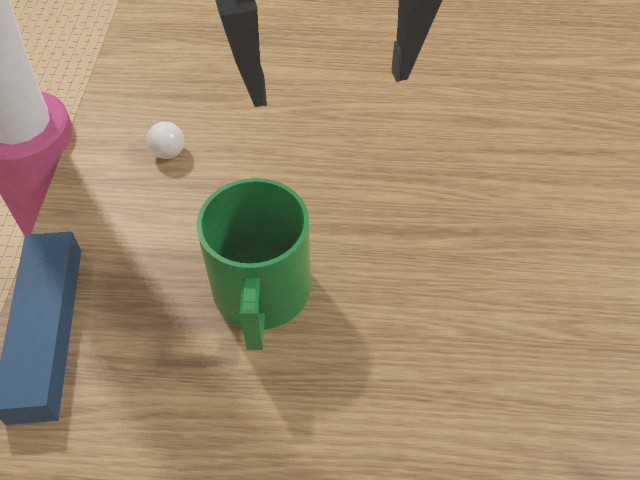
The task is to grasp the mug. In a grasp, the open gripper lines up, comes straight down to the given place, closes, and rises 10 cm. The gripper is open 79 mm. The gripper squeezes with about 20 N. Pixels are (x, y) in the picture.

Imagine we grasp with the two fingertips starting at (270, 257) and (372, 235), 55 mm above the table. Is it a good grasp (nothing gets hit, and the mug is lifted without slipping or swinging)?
Yes
